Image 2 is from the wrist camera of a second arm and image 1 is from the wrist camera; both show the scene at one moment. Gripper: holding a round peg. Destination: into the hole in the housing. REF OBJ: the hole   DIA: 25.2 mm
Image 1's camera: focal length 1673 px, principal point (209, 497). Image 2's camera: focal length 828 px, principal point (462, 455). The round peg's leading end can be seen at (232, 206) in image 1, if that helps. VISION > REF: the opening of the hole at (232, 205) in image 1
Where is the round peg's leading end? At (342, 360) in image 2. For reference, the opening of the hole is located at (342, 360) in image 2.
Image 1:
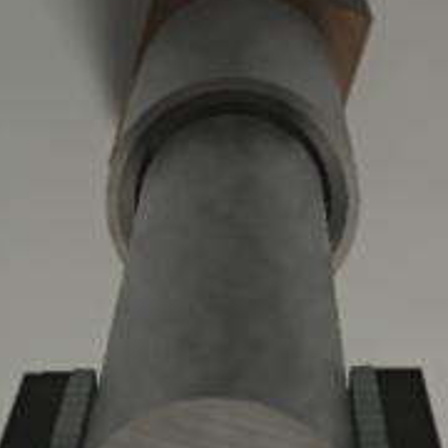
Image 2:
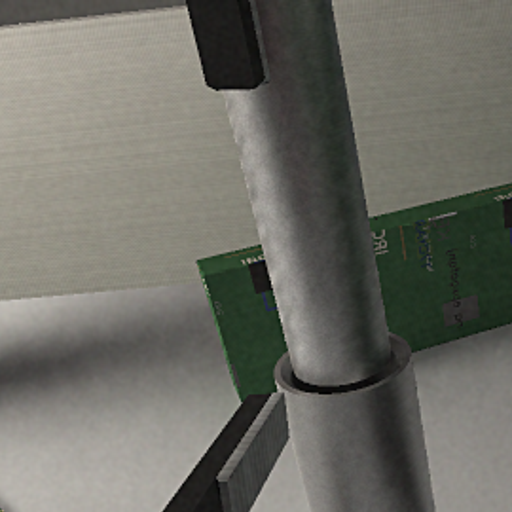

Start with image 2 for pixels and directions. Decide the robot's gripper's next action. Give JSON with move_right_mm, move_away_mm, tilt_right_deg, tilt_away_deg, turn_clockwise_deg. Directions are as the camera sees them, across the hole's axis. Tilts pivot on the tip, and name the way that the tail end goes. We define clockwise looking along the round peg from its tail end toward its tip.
{"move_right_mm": 0.0, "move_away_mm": 0.0, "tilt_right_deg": 0, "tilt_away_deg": 0, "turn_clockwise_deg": 0}
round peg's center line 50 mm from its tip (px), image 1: (225, 348)
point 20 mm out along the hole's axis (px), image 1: (230, 253)
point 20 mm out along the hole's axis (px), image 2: (326, 281)
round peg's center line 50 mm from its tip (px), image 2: (295, 139)
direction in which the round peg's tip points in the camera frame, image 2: [0.10, 0.81, 0.58]
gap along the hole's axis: 0.0002 m
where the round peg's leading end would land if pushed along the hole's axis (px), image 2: (342, 360)
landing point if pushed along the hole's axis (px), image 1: (232, 205)
